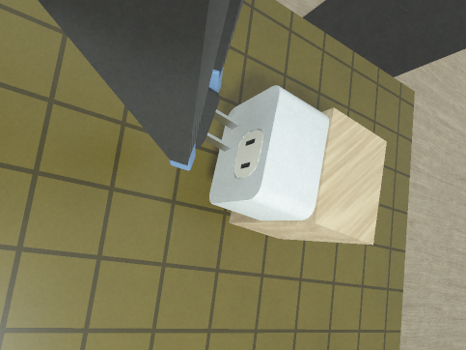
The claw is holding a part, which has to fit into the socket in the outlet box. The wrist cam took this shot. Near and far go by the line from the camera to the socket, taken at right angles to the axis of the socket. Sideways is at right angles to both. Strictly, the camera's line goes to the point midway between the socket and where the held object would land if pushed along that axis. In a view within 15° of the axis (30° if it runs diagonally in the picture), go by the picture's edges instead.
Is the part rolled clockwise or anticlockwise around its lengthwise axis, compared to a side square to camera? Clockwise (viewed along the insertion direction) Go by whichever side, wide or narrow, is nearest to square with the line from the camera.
Anticlockwise
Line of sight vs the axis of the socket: 58°
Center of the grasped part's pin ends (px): (232, 137)
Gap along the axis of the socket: 11 mm
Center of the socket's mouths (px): (247, 153)
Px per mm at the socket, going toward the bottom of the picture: 2.0
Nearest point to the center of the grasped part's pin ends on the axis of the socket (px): (230, 146)
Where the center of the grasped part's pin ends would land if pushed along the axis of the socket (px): (249, 145)
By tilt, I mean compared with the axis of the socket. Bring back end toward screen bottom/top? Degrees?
Toward screen bottom, 4°
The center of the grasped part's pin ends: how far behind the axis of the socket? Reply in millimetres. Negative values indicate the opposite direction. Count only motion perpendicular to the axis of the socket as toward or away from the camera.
2
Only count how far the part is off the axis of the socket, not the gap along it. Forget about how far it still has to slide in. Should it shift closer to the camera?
Yes
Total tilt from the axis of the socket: 8°
